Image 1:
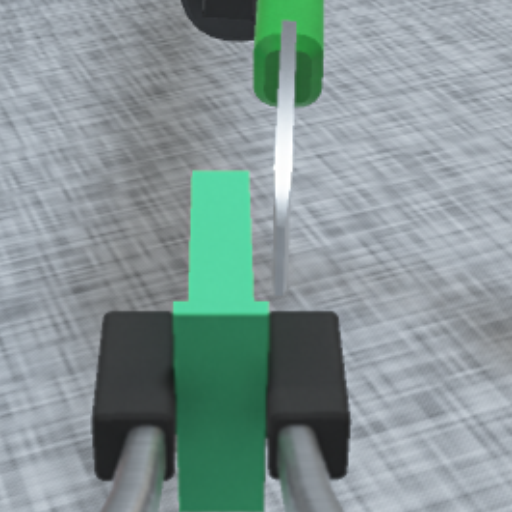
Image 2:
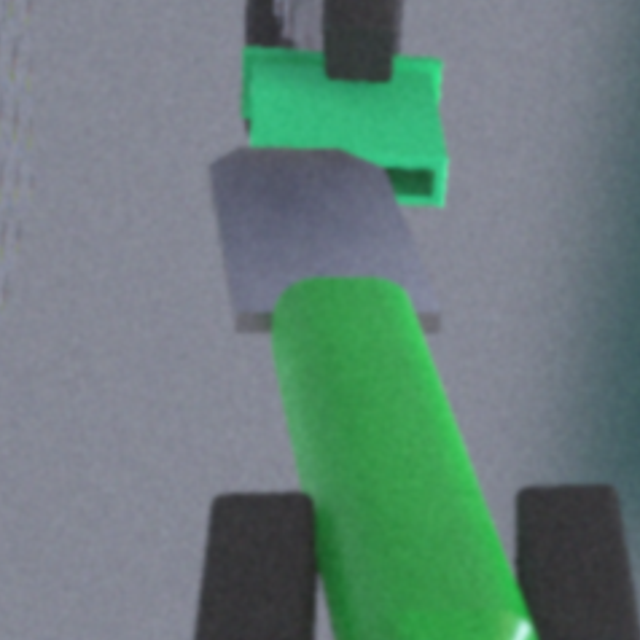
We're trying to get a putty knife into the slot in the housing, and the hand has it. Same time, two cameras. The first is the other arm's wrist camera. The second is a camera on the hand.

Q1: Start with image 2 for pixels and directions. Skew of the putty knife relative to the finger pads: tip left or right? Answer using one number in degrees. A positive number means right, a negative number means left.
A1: -8
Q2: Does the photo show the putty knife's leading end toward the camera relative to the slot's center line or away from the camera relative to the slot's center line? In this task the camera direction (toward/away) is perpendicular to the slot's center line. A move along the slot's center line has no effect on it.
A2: toward
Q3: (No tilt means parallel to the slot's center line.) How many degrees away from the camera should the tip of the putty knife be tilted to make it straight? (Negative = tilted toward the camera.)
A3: -3°
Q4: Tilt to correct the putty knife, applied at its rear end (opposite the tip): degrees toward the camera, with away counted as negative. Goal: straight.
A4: -3°
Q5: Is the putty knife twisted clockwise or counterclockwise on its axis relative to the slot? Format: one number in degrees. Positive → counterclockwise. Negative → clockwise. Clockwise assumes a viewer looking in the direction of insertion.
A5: 0
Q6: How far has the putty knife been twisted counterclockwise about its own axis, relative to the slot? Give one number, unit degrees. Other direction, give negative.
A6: 0
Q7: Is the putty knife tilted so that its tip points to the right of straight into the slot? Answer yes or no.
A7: no
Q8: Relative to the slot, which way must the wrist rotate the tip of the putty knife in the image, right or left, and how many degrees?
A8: Right, 6 degrees
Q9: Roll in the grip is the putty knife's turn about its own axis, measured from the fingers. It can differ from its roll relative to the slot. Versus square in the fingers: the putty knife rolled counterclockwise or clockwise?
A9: clockwise
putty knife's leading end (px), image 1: x=280, y=261
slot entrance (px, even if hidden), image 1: x=220, y=256
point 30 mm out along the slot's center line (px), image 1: x=220, y=145
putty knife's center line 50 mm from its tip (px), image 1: x=287, y=76
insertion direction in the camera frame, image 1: [0.03, 0.60, -0.80]
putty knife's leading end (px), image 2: x=289, y=151
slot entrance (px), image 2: x=348, y=179
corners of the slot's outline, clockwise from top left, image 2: x=262, y=160, x=435, y=168, x=433, y=197, x=261, y=189
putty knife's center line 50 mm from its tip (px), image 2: x=339, y=323
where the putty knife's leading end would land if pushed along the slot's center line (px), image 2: x=288, y=116
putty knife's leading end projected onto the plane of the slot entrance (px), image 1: x=283, y=307
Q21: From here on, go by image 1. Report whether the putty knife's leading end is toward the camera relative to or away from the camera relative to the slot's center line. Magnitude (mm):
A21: away, 9 mm
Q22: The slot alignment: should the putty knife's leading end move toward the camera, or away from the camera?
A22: toward
